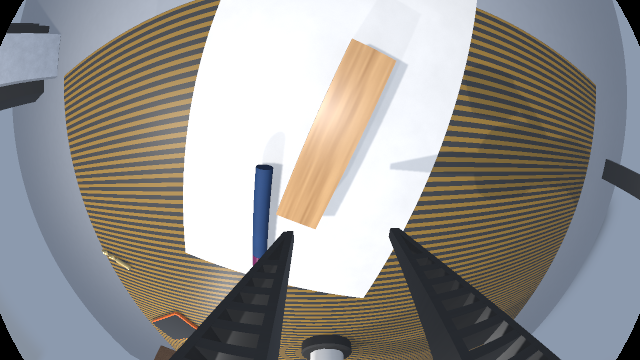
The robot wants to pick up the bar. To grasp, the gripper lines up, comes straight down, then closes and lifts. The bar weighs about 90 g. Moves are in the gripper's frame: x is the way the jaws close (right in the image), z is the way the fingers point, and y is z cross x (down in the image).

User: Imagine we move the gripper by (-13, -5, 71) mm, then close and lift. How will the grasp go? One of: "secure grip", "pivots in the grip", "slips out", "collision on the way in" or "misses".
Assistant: misses

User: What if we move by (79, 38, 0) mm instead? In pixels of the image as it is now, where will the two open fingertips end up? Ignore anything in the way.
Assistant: (427, 277) and (482, 265)

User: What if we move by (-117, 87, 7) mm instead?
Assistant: (174, 302) and (219, 312)

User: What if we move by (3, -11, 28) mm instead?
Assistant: (303, 192) and (383, 190)

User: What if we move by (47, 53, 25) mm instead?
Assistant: (368, 273) and (426, 266)
